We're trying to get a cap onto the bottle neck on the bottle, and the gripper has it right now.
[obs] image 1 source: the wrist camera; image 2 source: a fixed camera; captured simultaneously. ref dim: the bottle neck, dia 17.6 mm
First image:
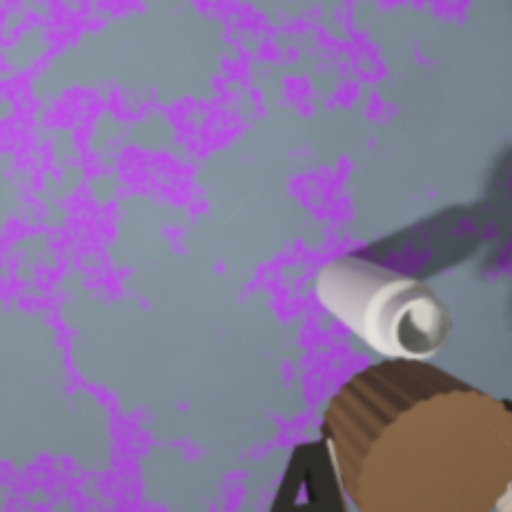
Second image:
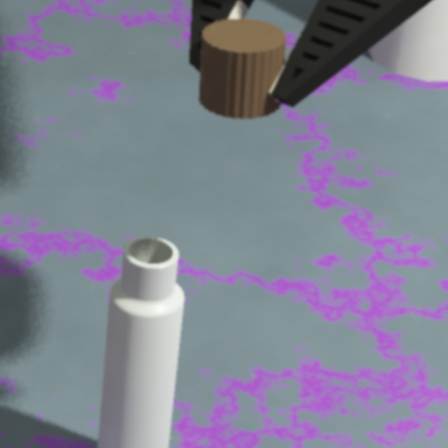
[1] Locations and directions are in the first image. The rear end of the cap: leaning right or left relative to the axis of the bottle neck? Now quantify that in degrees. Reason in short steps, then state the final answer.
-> Leading end at (391,425)
20 mm back along its center line: (441,469)
If it were straight, that would be at (432,471)
The difference has a component of 9.9 px right
At about 7.14 px/mm, that's 9.9 / 7.14 = 1.4 mm
Its rear end leans asin(1.4 / 20) = 4° that way, so its leading end points left
So: 4° right
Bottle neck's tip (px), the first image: (422,328)
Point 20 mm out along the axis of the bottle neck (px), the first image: (449,343)
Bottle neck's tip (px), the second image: (150,251)
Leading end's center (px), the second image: (240,100)
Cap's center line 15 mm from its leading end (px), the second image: (243,53)
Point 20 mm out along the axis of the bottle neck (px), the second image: (155,198)
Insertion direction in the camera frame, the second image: [-0.05, 0.85, 0.52]
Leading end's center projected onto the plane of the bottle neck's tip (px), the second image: (217,291)
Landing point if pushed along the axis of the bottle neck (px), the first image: (318,340)
